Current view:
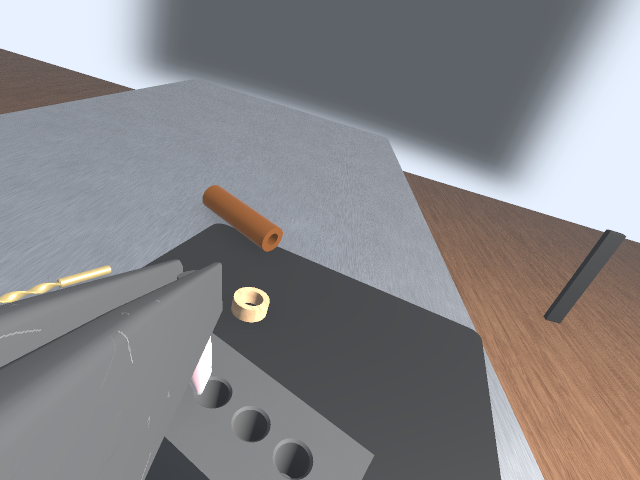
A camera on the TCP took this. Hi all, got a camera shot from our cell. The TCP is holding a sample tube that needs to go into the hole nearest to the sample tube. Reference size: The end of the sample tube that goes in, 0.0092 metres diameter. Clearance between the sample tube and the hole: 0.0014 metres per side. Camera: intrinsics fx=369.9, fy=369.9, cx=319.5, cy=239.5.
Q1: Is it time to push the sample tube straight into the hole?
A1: No. Swing the sample tube's upper end 11.1° right and 16.4° closer to the camera, pivoting on its tip. Shift the sample tube 5 mm right and 1 mm farther from the camera. Then slide it straight in.
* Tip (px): (198, 392)
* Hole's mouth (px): (213, 391)
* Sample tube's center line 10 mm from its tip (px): (198, 368)
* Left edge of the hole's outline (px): (196, 389)
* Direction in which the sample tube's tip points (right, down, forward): [-0.05, 0.97, 0.23]
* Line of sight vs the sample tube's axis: 55.1°

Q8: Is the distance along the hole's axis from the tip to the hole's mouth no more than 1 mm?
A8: Yes
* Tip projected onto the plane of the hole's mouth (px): (198, 393)
